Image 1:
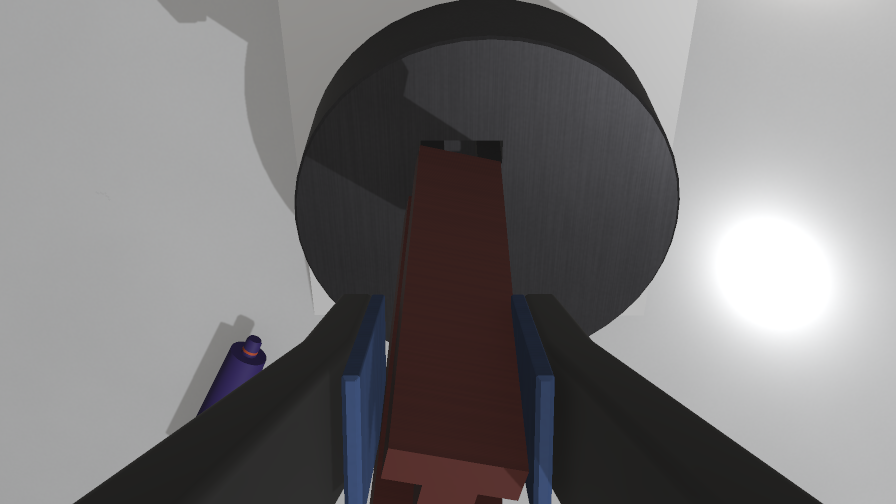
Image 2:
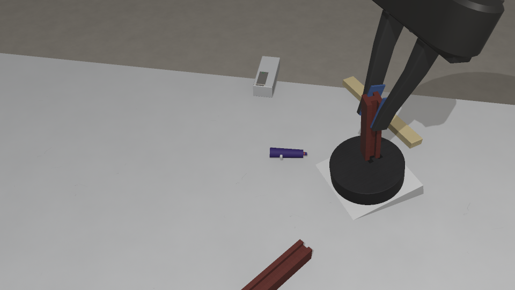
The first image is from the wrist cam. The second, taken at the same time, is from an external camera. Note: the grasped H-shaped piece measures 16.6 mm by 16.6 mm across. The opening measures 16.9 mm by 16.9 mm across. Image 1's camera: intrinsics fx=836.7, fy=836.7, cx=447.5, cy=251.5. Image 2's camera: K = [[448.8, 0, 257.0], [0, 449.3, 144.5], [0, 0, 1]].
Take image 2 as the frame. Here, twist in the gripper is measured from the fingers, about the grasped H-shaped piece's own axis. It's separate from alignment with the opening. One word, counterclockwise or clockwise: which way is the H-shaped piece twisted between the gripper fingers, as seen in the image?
clockwise
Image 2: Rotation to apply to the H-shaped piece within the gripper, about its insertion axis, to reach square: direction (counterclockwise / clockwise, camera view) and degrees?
counterclockwise, 12.2°
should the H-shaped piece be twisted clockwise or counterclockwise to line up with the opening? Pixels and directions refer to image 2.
counterclockwise
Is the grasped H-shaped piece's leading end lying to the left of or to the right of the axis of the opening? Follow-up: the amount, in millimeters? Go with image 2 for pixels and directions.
left, 2.5 mm
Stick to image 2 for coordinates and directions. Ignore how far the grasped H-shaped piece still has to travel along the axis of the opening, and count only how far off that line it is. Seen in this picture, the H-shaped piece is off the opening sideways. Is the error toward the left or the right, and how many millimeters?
Toward the left, 2.5 mm
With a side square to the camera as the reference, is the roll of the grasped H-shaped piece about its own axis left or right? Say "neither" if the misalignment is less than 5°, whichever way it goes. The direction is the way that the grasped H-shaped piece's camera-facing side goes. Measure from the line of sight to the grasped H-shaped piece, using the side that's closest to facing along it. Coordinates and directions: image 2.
right
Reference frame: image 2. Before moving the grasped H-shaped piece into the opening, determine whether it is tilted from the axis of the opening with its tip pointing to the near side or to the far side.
near side
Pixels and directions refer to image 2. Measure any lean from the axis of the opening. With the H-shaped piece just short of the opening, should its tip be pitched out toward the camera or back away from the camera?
Back away from the camera
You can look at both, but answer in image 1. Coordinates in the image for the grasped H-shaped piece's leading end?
(451, 189)
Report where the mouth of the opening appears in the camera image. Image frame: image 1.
(460, 177)
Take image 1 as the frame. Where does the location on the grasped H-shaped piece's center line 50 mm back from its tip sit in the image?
(448, 337)
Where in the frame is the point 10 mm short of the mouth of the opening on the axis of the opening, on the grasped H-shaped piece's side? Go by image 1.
(461, 202)
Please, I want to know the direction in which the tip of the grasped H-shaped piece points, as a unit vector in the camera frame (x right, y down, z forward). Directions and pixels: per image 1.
[0.01, -0.52, 0.85]
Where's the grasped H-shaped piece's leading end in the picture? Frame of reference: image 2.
(369, 153)
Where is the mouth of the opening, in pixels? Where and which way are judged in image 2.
(372, 155)
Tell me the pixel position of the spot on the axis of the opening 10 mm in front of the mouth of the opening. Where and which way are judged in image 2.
(372, 149)
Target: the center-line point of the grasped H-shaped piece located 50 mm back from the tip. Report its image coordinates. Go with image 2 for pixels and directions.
(371, 122)
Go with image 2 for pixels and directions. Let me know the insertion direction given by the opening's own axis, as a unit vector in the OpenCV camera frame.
[0.20, 0.63, 0.75]
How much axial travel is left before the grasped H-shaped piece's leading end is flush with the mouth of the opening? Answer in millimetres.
1.8 mm
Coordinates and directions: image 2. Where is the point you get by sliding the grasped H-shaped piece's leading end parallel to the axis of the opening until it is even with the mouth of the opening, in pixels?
(369, 154)
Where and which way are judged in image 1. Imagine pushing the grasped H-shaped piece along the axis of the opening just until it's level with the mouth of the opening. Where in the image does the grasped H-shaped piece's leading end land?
(451, 185)
